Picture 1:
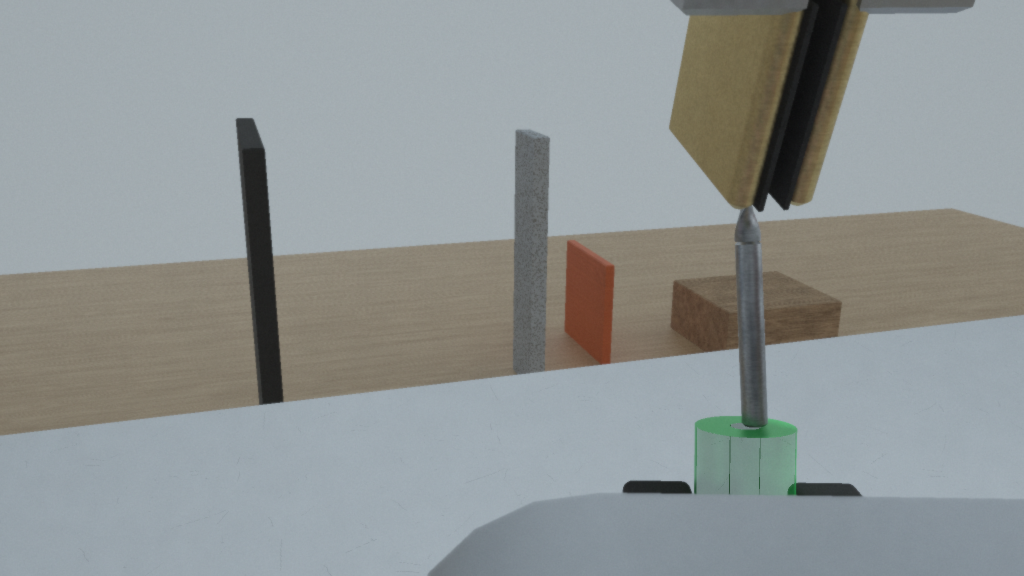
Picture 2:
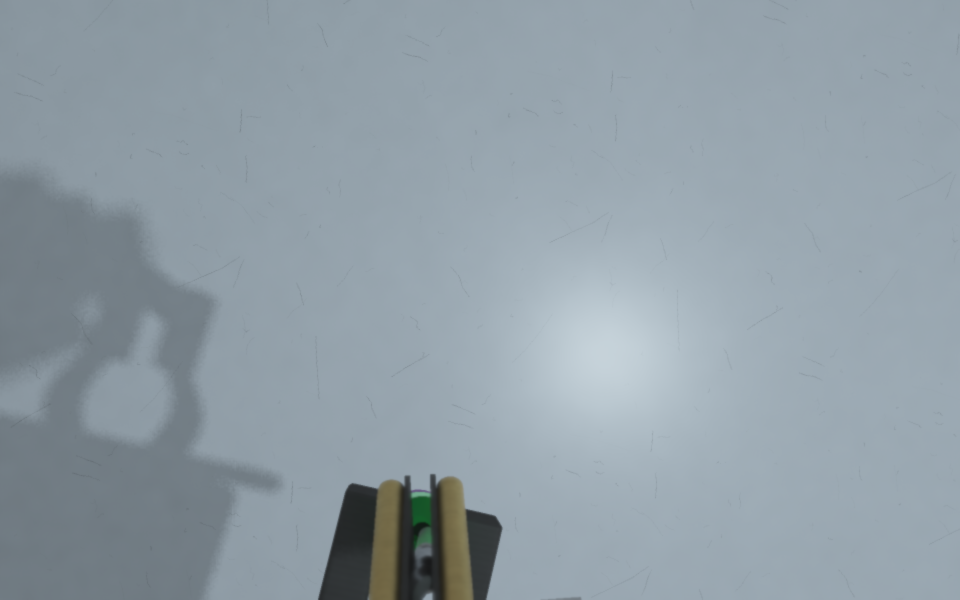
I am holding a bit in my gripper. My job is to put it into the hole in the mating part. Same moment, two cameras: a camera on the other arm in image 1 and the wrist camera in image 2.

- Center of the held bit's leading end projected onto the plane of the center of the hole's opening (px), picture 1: [754, 426]
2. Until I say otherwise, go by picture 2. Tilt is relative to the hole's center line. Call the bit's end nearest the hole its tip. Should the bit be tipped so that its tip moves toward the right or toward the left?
Its tip should move toward the left.
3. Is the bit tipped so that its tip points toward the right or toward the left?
Its tip points toward the right.
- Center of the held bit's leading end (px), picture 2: [427, 536]
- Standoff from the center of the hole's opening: 0.2 mm
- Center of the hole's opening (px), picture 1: [745, 426]
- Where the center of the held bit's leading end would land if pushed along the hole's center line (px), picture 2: [427, 536]
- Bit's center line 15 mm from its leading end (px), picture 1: [750, 310]
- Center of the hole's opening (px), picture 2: [422, 533]
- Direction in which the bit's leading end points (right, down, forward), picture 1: [0.06, 1.00, 0.08]
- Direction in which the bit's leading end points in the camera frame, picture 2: [-0.05, 0.19, 0.98]
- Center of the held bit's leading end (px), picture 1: [754, 425]
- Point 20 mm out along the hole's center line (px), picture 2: [427, 546]
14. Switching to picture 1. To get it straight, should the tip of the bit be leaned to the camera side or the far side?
Lean it 2° to the camera side.
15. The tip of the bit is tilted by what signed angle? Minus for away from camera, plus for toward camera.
-2°
